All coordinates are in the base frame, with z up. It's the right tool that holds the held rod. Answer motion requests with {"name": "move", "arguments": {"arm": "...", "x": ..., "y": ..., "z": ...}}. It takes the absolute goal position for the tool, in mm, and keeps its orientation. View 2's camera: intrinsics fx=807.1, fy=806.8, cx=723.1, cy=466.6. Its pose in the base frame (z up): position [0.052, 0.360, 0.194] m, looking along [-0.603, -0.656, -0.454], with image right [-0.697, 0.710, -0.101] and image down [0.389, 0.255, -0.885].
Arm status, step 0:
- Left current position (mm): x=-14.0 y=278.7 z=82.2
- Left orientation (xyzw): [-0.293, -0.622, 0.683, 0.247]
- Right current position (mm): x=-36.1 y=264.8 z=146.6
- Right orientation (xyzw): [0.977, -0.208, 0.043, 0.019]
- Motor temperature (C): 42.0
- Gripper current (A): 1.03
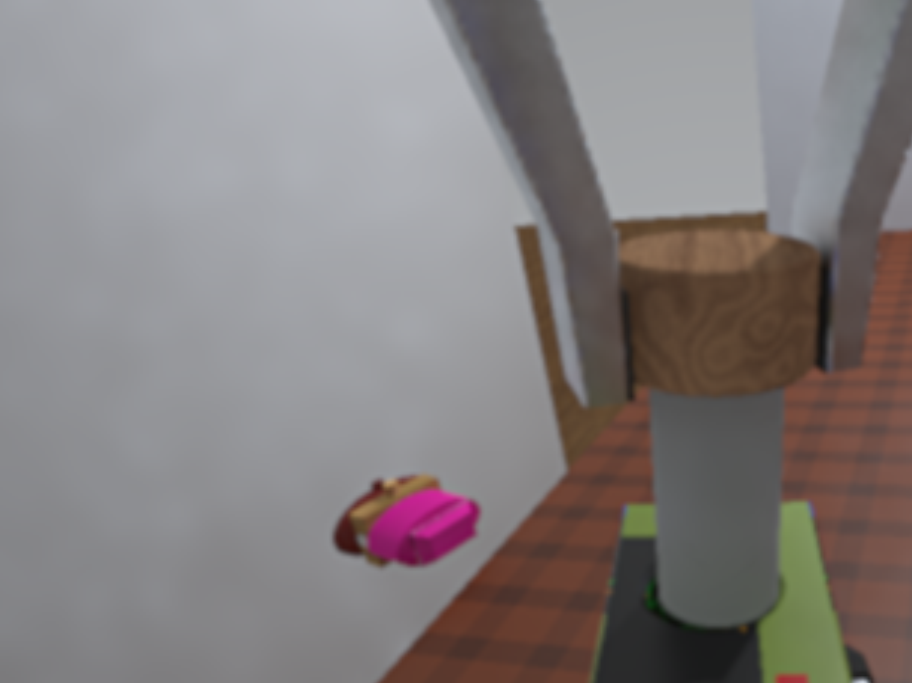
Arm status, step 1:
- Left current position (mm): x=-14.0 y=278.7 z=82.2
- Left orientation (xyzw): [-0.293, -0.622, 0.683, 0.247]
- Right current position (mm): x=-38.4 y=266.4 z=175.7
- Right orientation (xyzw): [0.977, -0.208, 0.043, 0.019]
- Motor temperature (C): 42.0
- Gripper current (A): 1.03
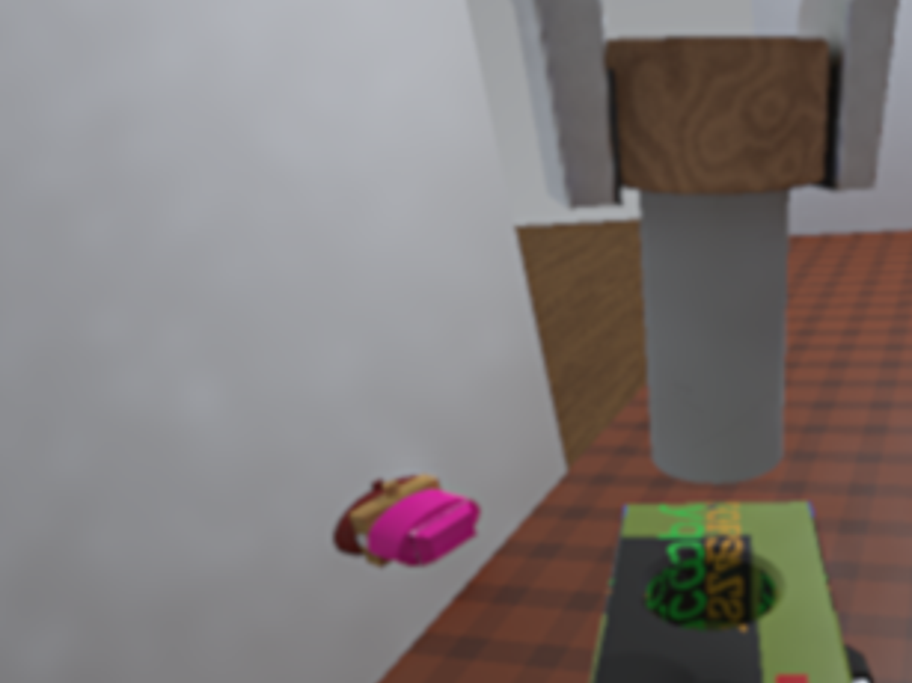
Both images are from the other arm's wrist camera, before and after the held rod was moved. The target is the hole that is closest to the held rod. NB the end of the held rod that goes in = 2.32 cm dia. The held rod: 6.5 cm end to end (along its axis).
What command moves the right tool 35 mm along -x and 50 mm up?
{"name": "move", "arguments": {"arm": "right", "x": -73.4, "y": 266.4, "z": 225.7}}
